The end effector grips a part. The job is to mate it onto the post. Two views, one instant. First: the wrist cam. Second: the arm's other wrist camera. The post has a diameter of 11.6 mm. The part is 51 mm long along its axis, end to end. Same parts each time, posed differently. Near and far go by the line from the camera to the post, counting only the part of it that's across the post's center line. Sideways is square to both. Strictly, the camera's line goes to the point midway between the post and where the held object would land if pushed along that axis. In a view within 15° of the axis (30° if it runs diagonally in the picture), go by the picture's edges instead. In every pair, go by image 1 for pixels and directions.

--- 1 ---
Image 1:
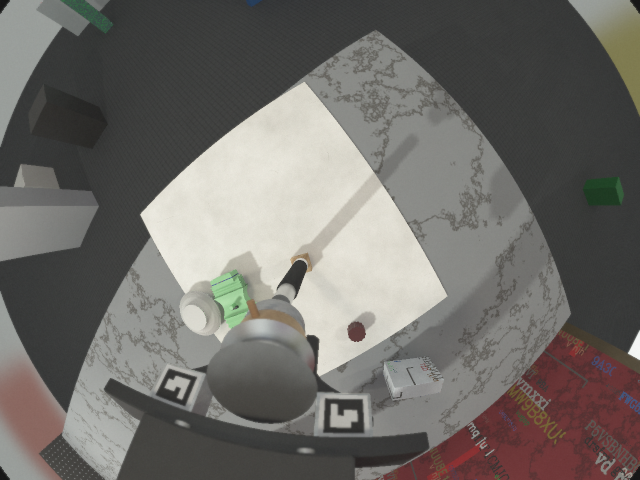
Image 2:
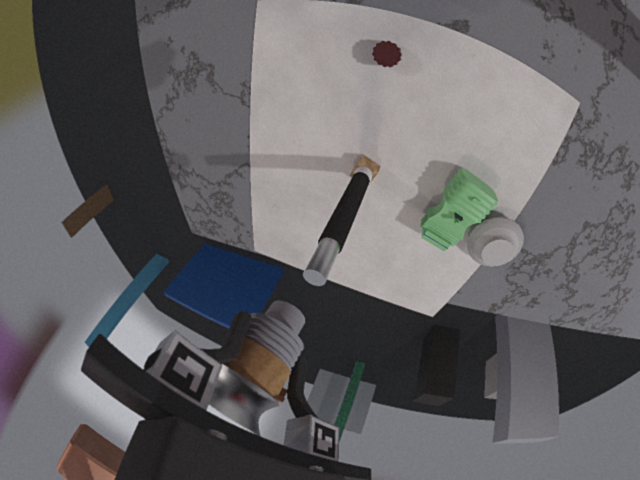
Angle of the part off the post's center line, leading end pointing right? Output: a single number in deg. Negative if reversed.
-5
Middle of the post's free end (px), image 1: [280, 304]
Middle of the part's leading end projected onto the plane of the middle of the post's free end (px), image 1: [284, 300]
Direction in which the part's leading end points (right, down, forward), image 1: [-0.07, -0.10, 0.99]

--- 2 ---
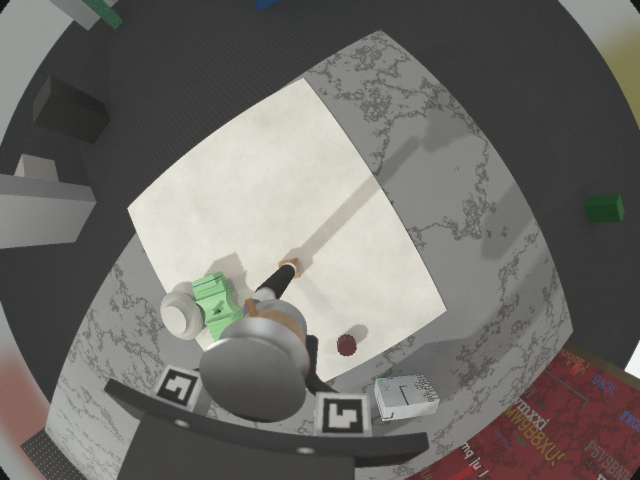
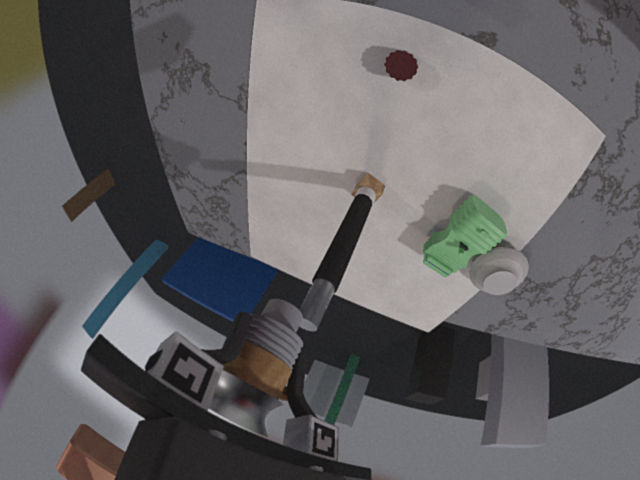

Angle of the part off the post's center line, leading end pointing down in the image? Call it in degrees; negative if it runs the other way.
-2

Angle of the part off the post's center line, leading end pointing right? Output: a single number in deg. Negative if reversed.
0
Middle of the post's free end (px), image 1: [254, 310]
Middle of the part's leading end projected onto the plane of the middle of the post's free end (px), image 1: [281, 316]
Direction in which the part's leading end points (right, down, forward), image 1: [0.03, -0.09, 1.00]

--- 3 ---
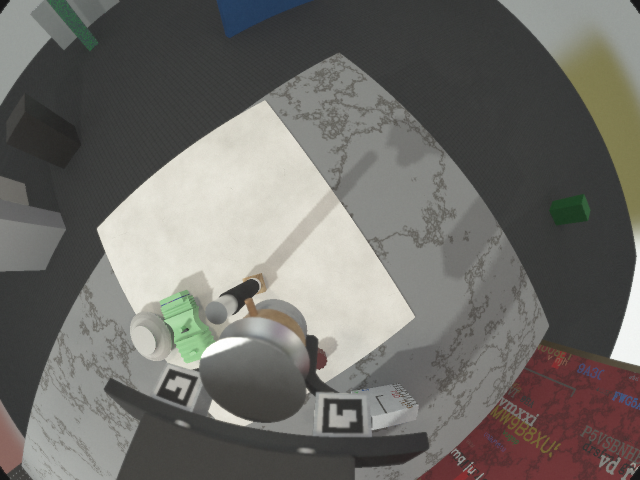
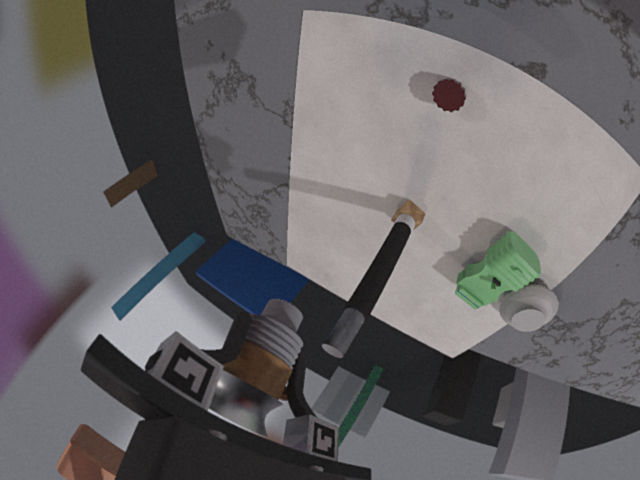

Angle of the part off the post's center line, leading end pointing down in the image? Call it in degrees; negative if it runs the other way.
-9

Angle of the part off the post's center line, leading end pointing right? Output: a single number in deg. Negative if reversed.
7
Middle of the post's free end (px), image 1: [216, 313]
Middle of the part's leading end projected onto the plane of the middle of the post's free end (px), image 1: [281, 316]
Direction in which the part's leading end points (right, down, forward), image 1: [0.03, -0.09, 1.00]

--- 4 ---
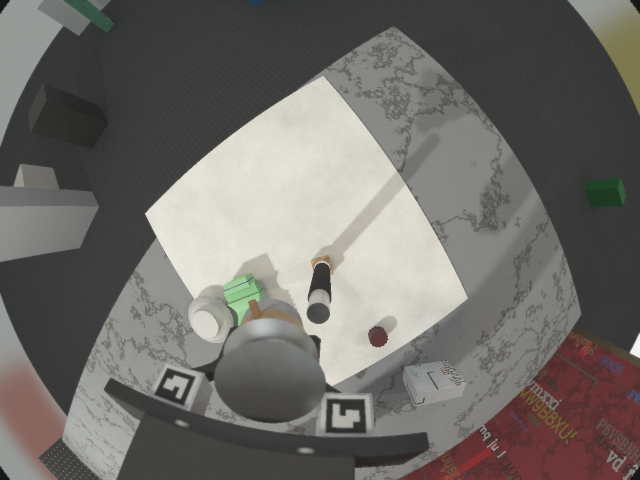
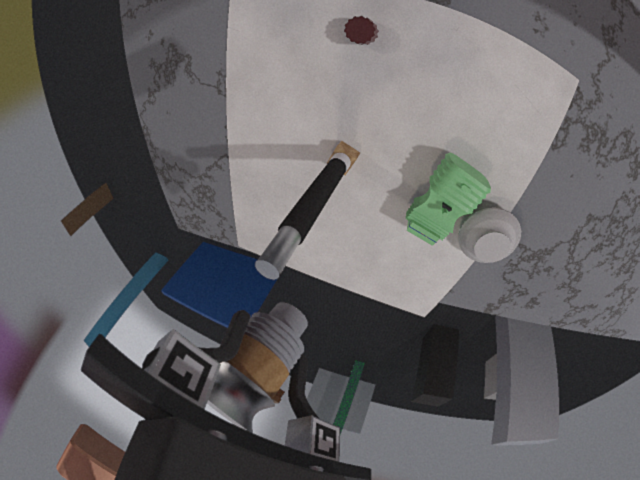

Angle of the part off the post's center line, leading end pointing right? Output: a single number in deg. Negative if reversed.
-10
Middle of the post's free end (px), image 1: [318, 313]
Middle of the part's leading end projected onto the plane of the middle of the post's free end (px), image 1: [276, 309]
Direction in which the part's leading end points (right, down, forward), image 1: [-0.16, -0.10, 0.98]
